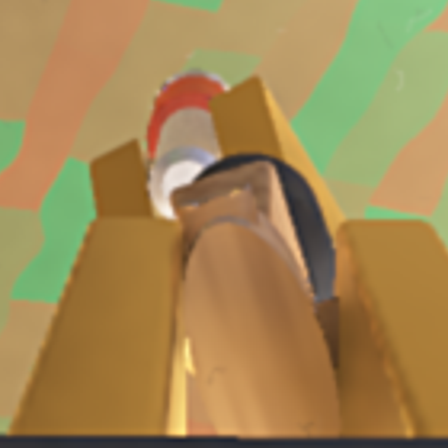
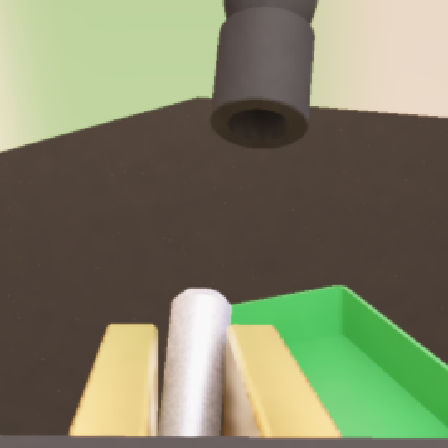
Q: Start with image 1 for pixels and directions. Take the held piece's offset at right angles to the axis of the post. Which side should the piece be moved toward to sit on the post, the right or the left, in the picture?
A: left

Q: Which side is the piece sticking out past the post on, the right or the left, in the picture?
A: right
